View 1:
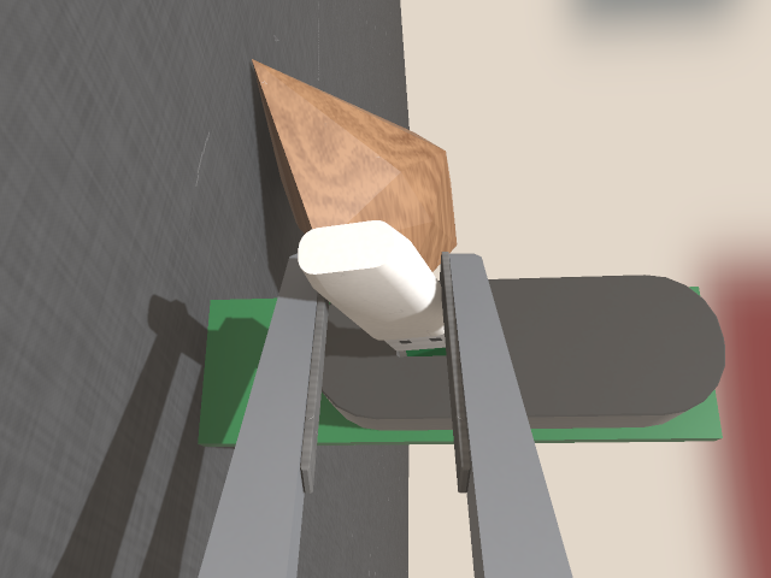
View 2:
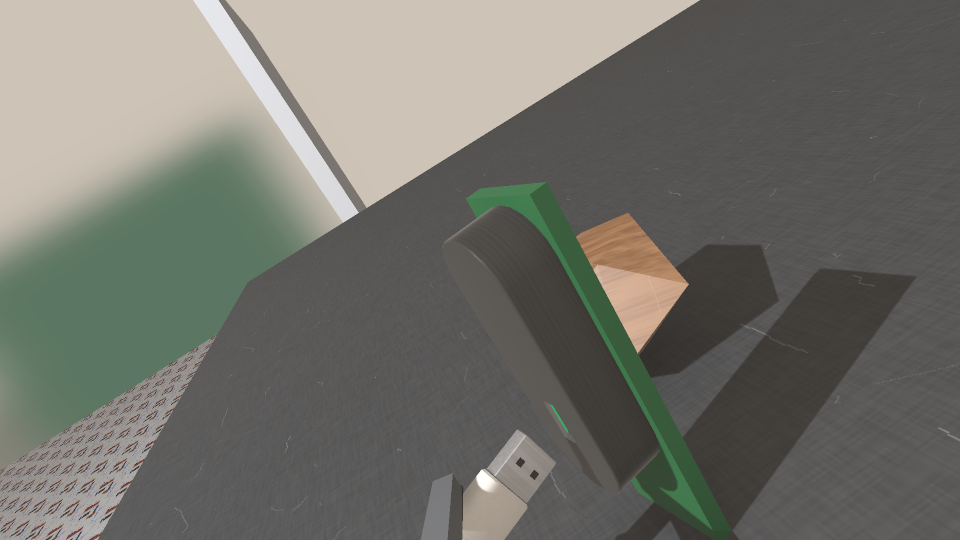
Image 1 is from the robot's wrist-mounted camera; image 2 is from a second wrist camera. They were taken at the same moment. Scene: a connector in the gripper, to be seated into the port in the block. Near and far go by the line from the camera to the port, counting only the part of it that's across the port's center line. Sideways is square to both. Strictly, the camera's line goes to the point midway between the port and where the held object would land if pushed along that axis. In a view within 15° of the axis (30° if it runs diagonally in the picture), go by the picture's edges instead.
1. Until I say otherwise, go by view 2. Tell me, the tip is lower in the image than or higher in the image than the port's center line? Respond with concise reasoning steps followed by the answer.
Tip at (537, 445), port at (559, 421)
Gap along the axis ≈ 8.2 mm
Pushed straight in, it lands at (561, 423)
Its miss has a component of 2.7 px down in the image
Scale that way ≈ 4.26 px/mm
Offset = 2.7 / 4.26 = 0.6 mm
So: Lower

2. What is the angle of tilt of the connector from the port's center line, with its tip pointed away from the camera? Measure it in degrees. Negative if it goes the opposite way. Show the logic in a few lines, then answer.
If it were straight, the connector would be seen about 78° from end-on
It's seen about 86° from end-on
Its rear end leans 86 - 78 = 8° away from the camera, so its tip points toward the camera
So: -8

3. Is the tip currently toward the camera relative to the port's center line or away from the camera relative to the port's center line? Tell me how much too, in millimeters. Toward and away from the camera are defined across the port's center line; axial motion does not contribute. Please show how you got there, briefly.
View 2: tip at (537, 445), port at (559, 421)
View 1: tip at (428, 336), port at (429, 343)
Let g be the gap along the axis, d the offset away from view 2's camera, and s the offset downward in view 2
s ≈ 0.6 mm
In view 2 it looks 7.7 mm out along the axis: 0.97 g + 0.25 d = 7.7
In view 1 it looks 1.1 mm out along the axis: 0.27 g + 0.82 d - 0.51 s = 1.1
Solving: g = 8.2 mm, d = -1.0 mm
So: Toward, 1.0 mm
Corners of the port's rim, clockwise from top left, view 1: (395, 330), (462, 329), (463, 355), (396, 356)
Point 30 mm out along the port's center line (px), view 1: (424, 289)
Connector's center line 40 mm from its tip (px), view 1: (351, 253)
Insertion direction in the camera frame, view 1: [0.08, 0.34, 0.94]
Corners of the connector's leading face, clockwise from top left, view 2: (517, 428), (526, 434), (557, 462), (547, 456)
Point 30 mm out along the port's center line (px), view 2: (465, 507)
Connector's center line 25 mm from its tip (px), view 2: (471, 533)
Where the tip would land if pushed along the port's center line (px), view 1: (429, 348)

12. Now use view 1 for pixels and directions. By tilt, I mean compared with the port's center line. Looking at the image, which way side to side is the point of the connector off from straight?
Right

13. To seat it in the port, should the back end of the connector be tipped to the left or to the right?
right
